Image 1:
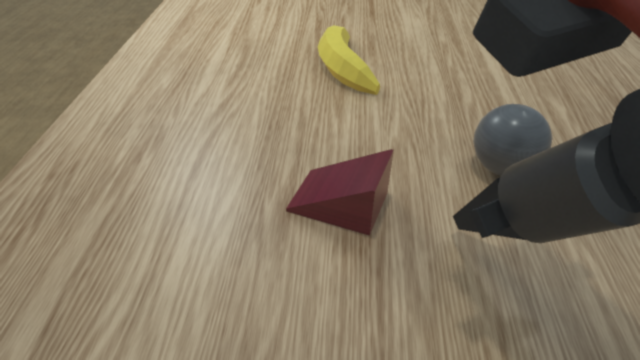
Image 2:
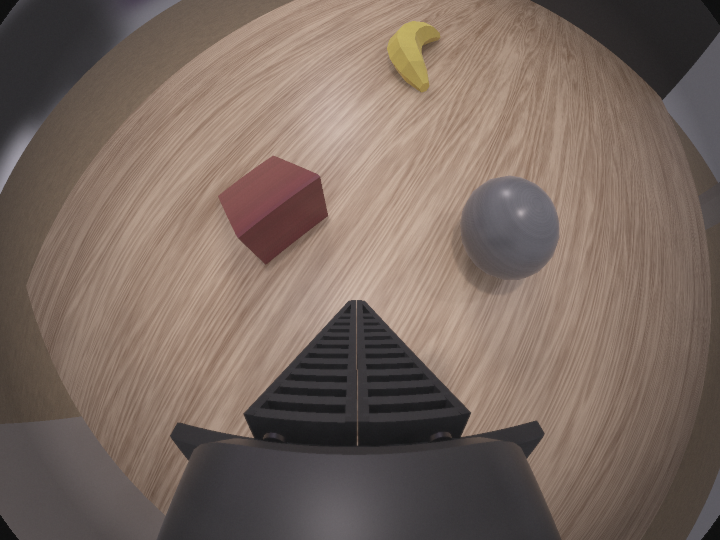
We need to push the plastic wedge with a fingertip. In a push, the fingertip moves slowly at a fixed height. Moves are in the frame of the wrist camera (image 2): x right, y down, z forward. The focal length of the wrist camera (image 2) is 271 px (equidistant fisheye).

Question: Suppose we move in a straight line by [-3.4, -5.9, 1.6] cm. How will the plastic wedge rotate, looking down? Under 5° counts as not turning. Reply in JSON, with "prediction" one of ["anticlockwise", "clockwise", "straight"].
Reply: {"prediction": "anticlockwise"}

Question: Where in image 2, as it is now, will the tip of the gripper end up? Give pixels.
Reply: [296, 198]

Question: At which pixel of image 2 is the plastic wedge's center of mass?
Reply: [270, 203]
